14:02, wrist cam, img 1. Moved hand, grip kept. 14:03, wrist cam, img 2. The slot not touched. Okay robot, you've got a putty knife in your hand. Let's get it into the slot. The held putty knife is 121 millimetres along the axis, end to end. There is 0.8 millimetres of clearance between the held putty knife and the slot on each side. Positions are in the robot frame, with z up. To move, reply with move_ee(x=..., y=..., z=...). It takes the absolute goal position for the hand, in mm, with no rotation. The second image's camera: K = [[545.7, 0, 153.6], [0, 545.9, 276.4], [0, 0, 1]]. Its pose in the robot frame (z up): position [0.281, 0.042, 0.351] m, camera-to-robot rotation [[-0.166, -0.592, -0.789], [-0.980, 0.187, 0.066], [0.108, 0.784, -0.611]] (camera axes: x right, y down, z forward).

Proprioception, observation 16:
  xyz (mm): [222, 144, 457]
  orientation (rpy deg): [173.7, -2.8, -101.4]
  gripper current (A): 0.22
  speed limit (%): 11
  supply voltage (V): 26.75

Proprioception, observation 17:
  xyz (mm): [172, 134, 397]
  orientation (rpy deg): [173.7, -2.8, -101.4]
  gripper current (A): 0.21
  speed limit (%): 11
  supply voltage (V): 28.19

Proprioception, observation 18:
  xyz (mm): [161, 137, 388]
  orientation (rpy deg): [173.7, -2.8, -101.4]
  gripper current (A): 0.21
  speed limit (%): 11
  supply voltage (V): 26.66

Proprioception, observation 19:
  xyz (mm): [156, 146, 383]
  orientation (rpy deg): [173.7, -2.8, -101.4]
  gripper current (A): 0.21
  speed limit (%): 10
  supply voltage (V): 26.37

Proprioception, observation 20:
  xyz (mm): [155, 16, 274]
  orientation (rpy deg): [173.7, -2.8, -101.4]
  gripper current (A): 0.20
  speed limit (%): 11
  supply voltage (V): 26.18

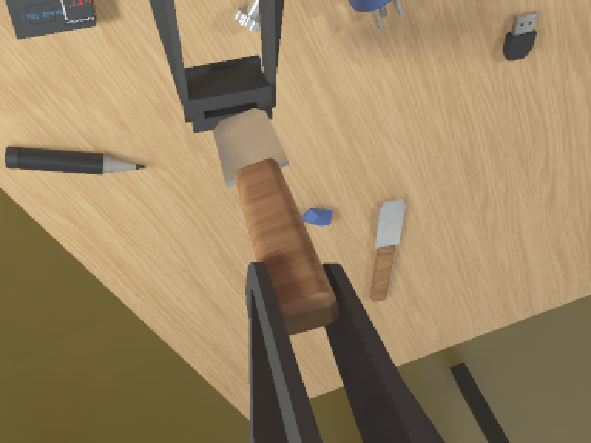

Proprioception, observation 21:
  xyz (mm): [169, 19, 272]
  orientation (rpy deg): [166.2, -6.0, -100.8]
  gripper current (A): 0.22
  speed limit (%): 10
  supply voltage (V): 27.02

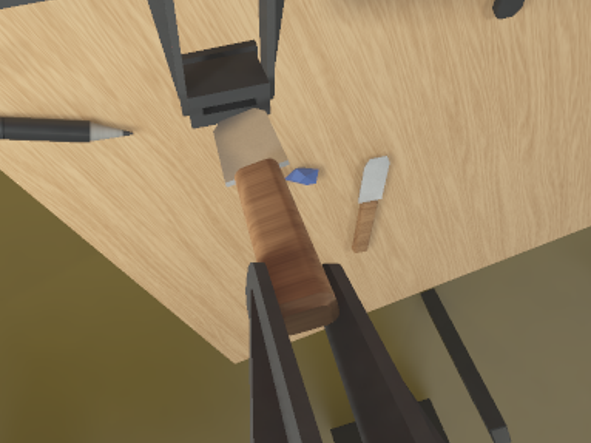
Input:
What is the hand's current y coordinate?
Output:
19 mm
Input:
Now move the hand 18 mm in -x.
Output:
move_ee(x=151, y=19, z=272)
